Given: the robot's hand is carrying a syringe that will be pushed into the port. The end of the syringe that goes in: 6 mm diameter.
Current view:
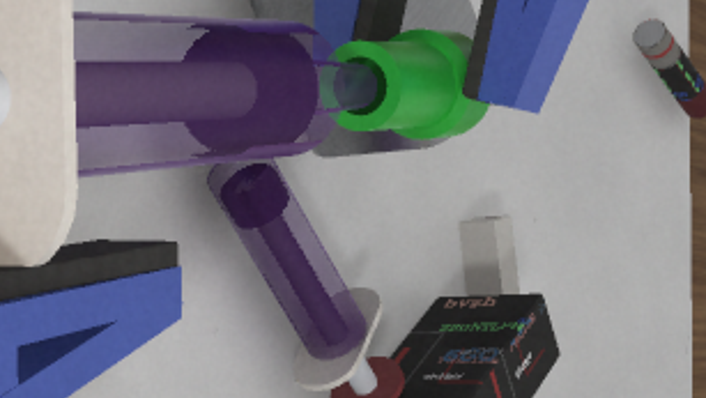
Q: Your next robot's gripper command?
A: It's lined up and straight, so slide it straight in.
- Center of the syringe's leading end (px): (357, 86)
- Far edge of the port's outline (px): (333, 86)
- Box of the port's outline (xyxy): [333, 56, 386, 115]
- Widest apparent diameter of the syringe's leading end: 45 px
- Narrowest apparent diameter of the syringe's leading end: 40 px
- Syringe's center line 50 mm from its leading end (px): (92, 94)
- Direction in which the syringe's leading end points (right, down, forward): [0.50, 0.01, 0.87]
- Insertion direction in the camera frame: [0.50, 0.01, 0.87]
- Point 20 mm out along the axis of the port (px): (271, 88)
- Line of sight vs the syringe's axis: 25°
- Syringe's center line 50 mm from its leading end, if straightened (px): (92, 94)
